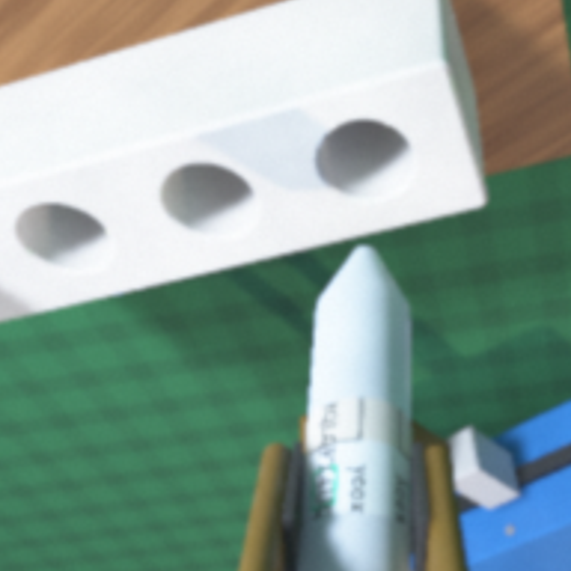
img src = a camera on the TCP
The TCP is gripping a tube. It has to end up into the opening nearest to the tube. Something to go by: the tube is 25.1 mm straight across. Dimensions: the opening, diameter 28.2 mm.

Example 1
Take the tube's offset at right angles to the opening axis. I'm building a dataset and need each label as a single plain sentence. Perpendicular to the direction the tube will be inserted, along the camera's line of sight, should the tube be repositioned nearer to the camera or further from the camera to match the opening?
It should be repositioned nearer to the camera.
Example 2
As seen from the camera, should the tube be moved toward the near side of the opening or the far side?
near
